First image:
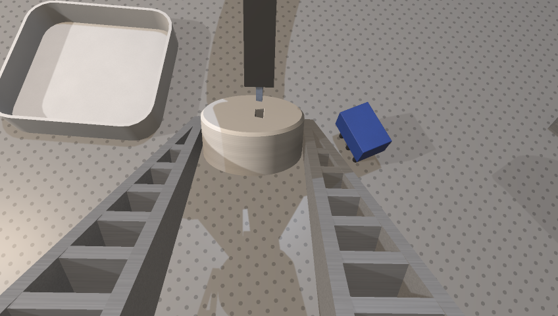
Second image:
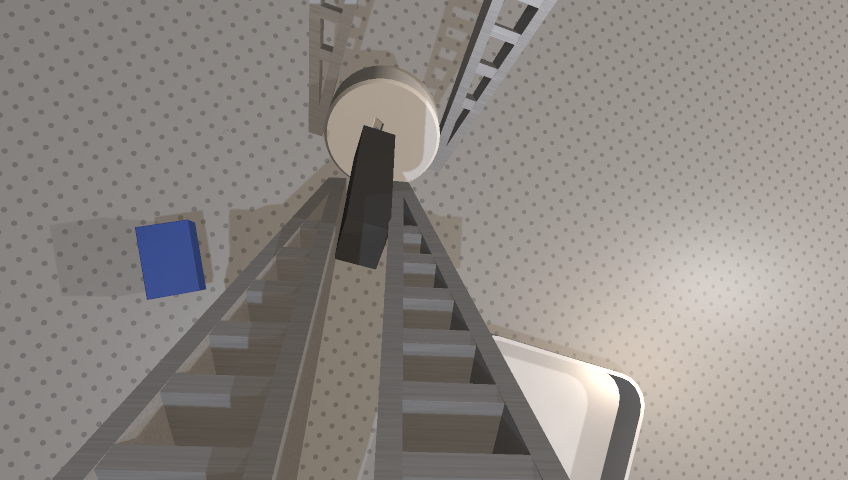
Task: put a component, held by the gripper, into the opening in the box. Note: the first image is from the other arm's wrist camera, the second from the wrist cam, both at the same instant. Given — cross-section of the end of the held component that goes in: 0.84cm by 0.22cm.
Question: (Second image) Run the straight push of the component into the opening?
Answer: Yes. It's lined up and straight, so push it straight in.
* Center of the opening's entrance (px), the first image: (259, 112)
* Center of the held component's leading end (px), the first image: (259, 97)
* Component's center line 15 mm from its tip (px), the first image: (259, 54)
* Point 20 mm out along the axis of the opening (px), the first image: (260, 57)
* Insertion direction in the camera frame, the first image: [-0.04, 0.87, 0.49]
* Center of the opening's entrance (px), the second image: (375, 132)
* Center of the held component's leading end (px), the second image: (375, 139)
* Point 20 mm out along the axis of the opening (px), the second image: (372, 158)
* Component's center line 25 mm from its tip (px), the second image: (370, 174)
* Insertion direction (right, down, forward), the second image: [-0.03, -0.55, 0.83]
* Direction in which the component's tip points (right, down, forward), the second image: [-0.03, -0.55, 0.83]
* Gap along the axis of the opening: 6 mm
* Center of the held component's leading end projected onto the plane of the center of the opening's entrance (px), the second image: (376, 132)
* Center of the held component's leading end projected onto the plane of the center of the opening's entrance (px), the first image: (259, 112)
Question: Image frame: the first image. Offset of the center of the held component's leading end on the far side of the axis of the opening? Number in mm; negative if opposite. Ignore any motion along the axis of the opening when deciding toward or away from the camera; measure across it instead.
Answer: 0
